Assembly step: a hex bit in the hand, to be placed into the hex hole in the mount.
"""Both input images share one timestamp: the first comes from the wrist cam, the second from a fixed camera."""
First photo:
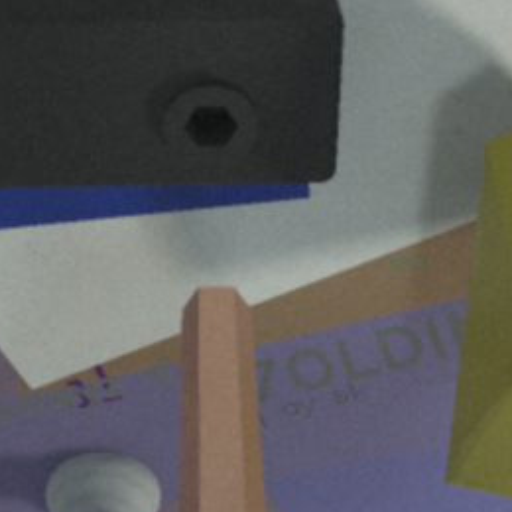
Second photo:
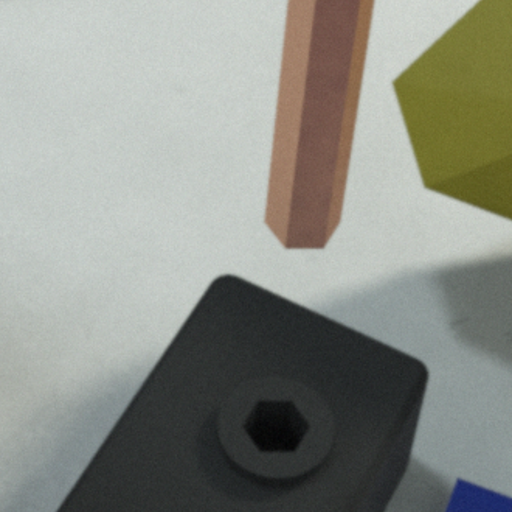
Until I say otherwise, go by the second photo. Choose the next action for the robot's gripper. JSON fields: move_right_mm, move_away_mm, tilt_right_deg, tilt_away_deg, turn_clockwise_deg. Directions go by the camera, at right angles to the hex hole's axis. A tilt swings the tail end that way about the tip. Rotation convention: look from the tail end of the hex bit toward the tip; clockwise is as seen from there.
{"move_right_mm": 0.1, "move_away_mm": 0.0, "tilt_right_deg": 0, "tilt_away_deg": 0, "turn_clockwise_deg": 0}
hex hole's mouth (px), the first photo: [210, 126]
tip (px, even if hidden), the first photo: [216, 306]
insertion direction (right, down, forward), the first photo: [0.01, -0.46, 0.89]
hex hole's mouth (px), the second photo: [276, 426]
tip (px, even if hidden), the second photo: [302, 225]
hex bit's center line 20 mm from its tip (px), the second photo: [316, 114]
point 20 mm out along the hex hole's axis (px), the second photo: [287, 342]
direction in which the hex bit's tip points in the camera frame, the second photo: [-0.07, 0.68, 0.73]
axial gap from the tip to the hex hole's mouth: 44.5 mm
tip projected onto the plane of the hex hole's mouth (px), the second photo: [275, 425]
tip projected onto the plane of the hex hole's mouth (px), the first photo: [210, 126]
